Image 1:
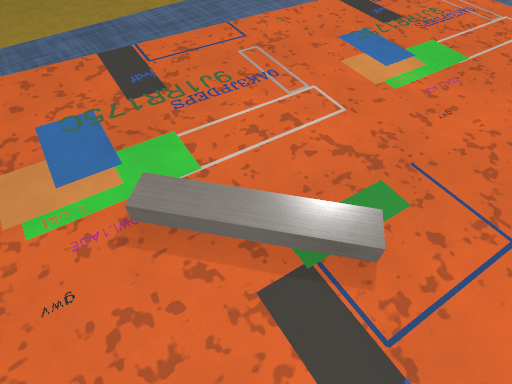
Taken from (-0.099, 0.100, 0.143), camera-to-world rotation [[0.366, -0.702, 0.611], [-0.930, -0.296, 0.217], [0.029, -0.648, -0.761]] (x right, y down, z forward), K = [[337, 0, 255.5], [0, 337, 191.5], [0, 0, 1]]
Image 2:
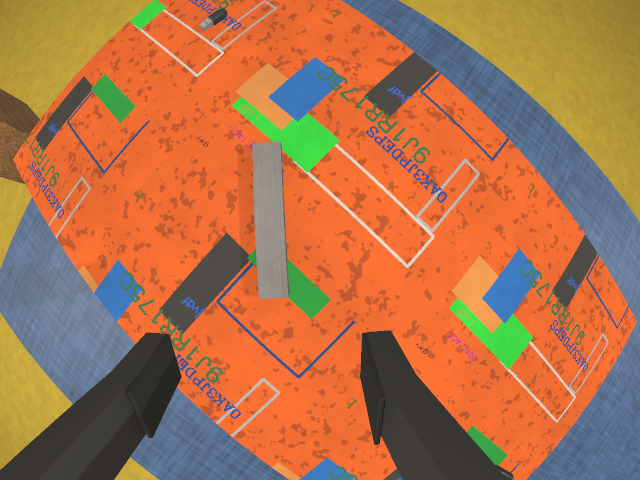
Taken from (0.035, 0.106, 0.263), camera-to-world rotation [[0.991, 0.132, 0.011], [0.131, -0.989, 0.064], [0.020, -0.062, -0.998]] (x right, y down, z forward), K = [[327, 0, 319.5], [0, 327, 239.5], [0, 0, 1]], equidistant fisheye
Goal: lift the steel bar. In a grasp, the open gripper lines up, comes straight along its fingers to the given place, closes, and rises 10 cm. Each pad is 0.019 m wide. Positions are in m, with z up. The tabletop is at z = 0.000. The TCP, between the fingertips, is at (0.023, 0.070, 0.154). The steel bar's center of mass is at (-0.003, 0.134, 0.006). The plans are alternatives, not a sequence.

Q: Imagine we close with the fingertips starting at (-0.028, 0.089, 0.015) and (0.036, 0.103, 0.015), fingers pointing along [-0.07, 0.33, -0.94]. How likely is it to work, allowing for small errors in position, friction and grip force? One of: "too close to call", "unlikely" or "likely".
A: too close to call

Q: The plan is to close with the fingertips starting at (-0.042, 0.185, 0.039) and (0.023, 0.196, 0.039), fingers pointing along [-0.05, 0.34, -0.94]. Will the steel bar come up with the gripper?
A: No

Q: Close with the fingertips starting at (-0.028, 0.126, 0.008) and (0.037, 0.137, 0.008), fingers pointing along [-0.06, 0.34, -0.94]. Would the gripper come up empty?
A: No.

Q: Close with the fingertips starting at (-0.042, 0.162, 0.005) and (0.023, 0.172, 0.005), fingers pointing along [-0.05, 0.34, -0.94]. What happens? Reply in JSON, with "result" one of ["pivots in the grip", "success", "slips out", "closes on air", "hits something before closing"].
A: {"result": "success"}

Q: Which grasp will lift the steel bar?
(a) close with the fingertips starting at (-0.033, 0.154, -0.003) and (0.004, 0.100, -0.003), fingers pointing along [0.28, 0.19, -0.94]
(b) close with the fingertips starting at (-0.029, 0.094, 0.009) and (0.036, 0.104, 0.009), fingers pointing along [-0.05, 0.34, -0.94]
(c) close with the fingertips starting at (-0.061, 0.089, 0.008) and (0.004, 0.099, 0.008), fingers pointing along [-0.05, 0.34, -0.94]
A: (b)
